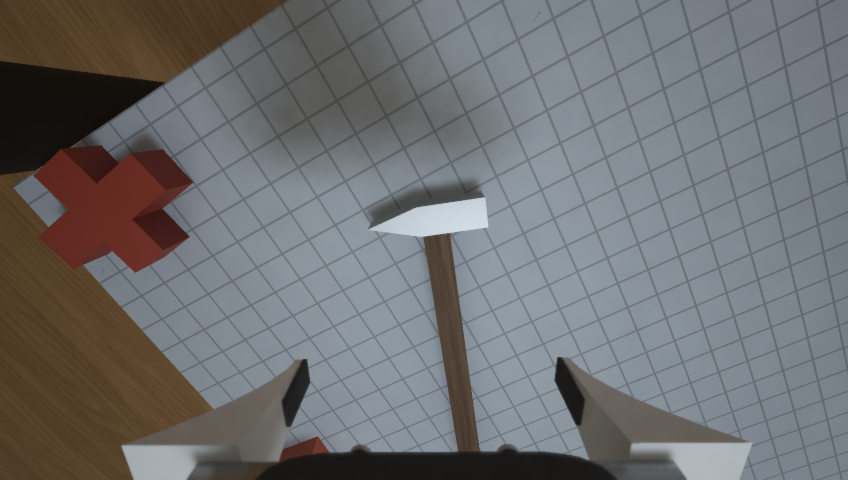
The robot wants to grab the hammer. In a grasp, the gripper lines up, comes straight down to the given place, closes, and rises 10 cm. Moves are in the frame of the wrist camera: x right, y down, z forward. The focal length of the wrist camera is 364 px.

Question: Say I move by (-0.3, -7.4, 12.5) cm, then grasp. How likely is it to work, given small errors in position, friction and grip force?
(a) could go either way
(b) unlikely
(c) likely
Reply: b

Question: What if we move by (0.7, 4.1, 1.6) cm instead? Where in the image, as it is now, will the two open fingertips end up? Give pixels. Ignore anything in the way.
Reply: (336, 452) and (557, 451)

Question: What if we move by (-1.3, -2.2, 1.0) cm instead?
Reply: (285, 308) and (515, 306)

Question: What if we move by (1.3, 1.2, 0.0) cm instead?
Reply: (342, 402) and (590, 400)

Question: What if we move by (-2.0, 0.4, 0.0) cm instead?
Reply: (257, 381) and (503, 379)
